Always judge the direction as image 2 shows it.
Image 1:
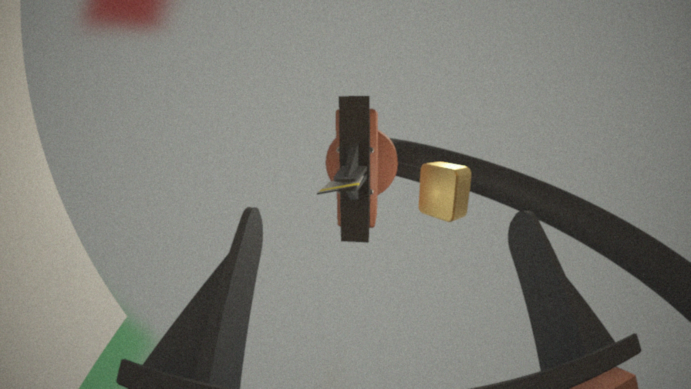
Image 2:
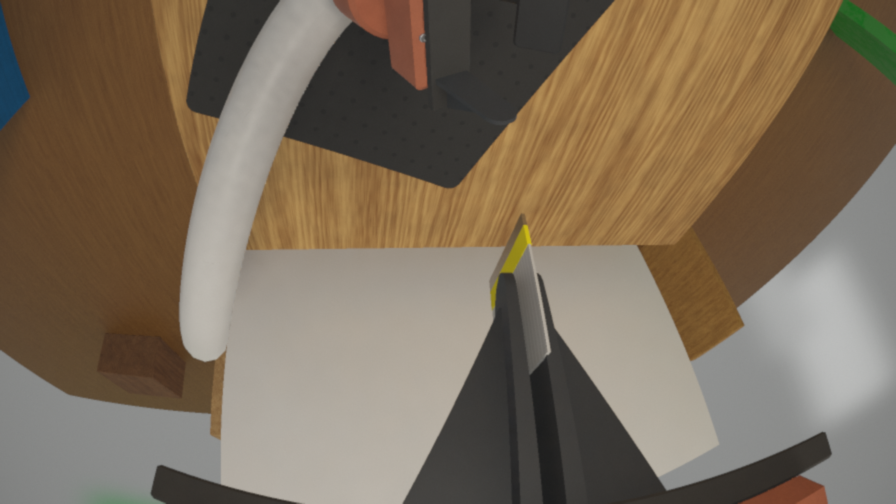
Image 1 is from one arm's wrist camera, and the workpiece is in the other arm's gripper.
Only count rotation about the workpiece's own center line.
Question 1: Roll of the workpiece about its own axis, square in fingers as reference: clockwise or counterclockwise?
Clockwise
